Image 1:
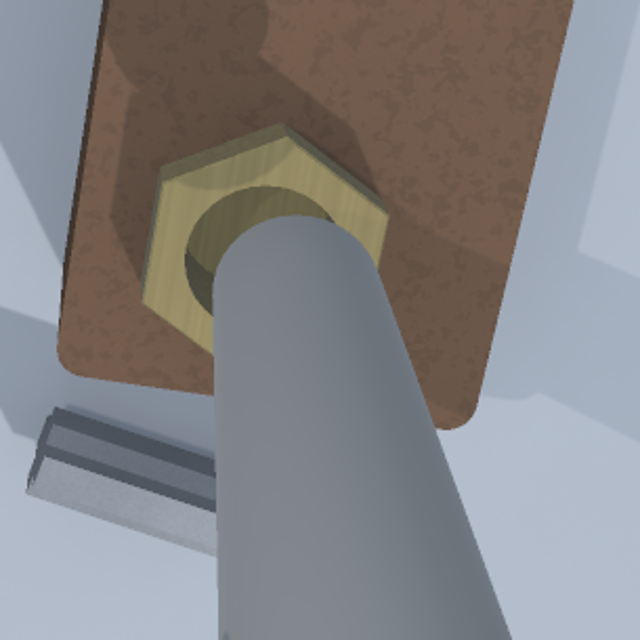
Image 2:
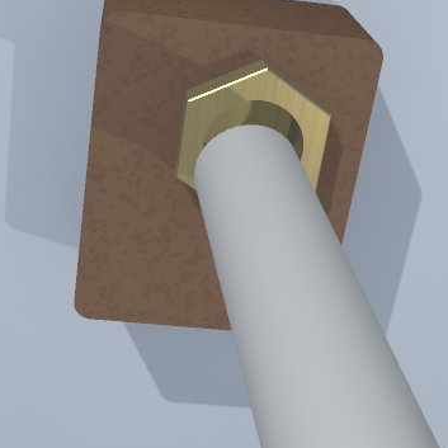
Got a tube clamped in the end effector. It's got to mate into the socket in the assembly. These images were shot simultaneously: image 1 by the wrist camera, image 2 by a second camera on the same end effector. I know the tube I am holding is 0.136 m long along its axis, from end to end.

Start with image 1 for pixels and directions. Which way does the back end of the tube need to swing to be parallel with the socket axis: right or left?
Right

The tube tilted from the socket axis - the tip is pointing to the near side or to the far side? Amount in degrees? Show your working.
Tip at (296,295)
50 mm back along its center line: (321,429)
If it were straight, that would be at (345,460)
The difference has a component of 34.5 px to the near side
At about 7.25 px/mm, that's 34.5 / 7.25 = 4.8 mm
Its back end leans asin(4.8 / 50) = 6° that way, so its tip points to the far side
So: Far side, 6 degrees
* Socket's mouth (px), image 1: (264,260)
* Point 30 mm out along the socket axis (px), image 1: (285,339)
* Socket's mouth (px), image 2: (253,147)
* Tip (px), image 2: (246,172)
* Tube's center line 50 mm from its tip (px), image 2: (290,292)
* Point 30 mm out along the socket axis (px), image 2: (268,196)
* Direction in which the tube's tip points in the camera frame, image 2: [-0.11, -0.46, 0.88]
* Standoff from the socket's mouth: 15.0 mm
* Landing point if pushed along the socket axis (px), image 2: (240,149)
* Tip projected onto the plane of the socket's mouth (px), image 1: (285,258)

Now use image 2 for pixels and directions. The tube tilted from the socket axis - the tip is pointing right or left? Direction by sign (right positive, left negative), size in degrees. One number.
-2
